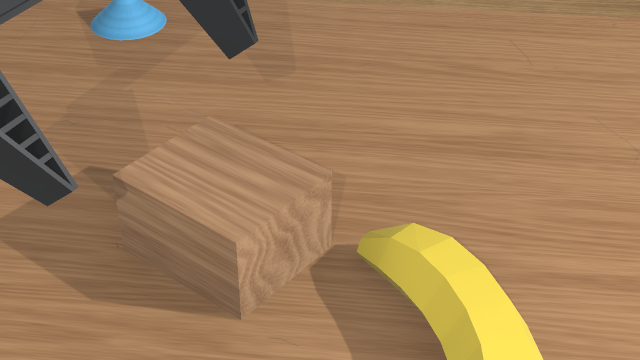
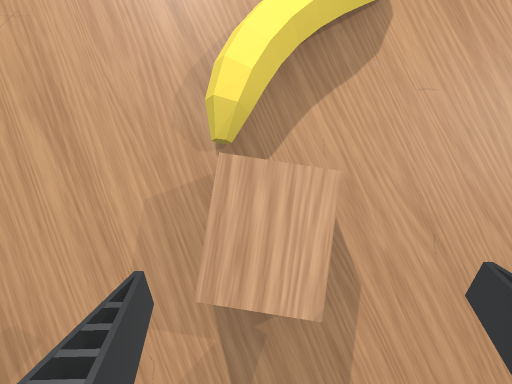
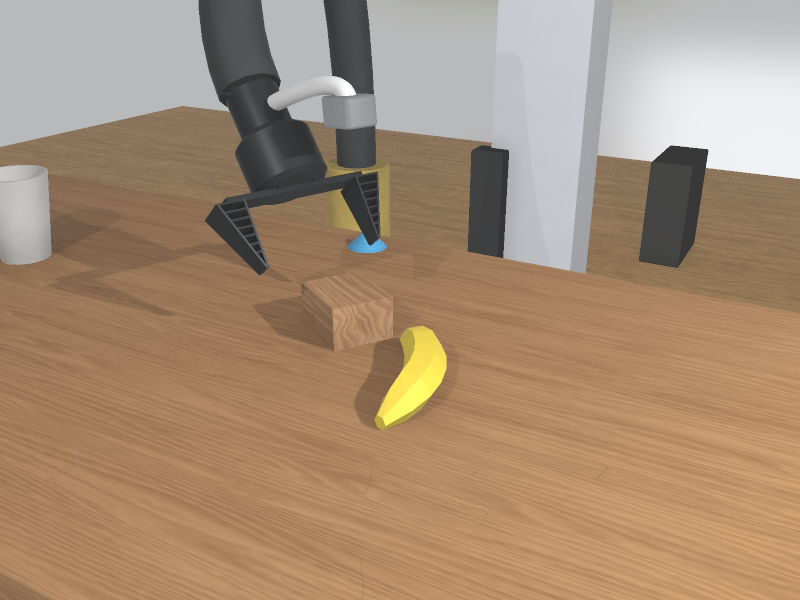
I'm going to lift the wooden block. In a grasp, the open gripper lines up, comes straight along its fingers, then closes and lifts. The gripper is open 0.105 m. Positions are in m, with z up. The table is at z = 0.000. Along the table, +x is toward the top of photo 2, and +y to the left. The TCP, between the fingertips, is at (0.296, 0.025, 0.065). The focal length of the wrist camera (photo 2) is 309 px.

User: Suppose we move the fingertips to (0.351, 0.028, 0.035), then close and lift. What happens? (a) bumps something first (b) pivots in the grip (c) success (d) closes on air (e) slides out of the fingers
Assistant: e
